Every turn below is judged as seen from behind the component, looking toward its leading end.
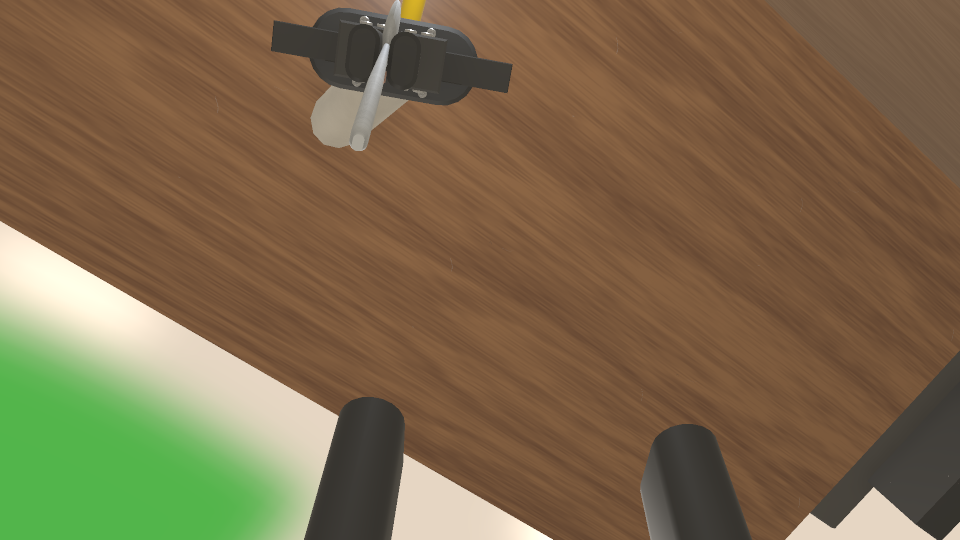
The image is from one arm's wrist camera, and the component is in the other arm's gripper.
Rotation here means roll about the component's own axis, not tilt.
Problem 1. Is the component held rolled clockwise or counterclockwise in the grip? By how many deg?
5 deg counterclockwise

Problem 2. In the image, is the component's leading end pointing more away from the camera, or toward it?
Toward
